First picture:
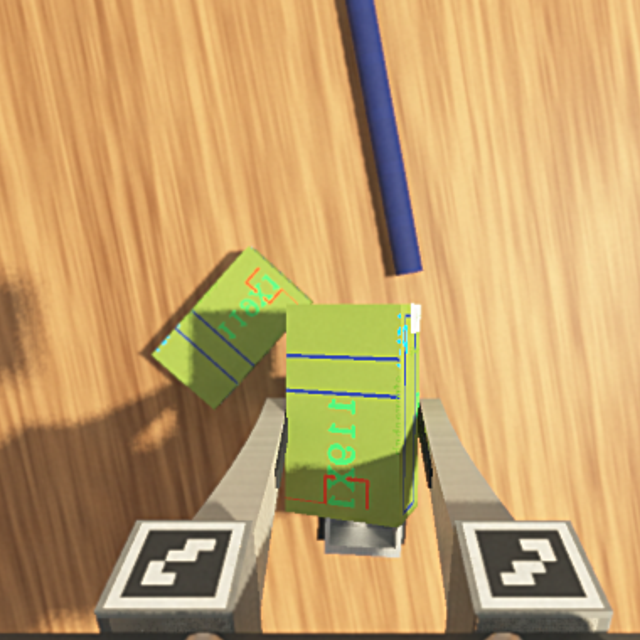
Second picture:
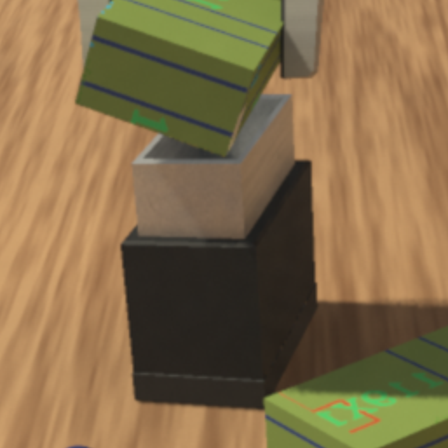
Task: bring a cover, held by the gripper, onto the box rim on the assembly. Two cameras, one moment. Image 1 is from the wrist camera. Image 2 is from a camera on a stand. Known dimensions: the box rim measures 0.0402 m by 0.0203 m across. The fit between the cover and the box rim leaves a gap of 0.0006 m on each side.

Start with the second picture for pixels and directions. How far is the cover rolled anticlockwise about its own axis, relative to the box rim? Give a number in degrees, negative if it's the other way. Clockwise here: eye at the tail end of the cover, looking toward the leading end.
3

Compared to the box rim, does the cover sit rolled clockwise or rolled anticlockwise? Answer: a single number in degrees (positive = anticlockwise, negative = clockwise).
3

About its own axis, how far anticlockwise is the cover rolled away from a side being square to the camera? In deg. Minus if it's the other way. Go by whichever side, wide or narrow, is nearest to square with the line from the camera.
-7

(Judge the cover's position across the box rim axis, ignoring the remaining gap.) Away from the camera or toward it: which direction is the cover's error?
Toward the camera.

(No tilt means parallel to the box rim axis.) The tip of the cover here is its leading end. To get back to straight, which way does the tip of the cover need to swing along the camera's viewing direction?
Toward the camera

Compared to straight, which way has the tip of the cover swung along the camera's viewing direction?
Away from the camera

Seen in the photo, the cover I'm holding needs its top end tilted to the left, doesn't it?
Yes

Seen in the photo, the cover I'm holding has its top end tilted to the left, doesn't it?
No

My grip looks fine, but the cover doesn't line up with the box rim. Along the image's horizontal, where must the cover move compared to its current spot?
To the right of it.

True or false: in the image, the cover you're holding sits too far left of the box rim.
True
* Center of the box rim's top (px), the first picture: (366, 481)
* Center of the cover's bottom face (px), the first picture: (365, 402)
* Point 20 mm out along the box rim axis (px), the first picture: (367, 509)
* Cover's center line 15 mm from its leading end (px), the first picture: (340, 412)
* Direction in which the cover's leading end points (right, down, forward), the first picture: [0.36, -0.04, 0.93]
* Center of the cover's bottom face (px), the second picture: (182, 84)
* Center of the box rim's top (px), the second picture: (215, 127)
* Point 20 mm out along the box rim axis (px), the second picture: (208, 21)
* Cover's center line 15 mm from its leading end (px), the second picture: (207, 1)
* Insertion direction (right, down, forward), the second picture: [0.13, 0.86, 0.49]
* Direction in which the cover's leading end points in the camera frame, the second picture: [-0.21, 0.77, 0.60]
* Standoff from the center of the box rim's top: 15.8 mm
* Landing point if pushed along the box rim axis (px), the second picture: (189, 171)
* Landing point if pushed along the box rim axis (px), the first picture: (364, 391)
